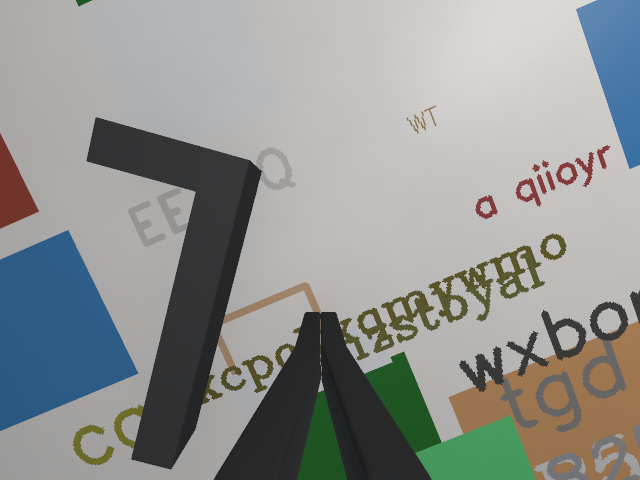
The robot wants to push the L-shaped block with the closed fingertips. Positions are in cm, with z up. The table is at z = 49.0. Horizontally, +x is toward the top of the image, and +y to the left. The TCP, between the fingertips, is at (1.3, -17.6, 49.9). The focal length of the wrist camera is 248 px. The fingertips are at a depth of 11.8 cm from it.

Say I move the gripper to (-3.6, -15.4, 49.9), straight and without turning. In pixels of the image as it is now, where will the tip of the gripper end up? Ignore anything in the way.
(275, 423)

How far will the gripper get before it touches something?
All the way

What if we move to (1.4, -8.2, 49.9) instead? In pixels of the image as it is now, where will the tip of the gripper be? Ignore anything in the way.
(122, 324)

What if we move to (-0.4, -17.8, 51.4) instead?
(324, 379)
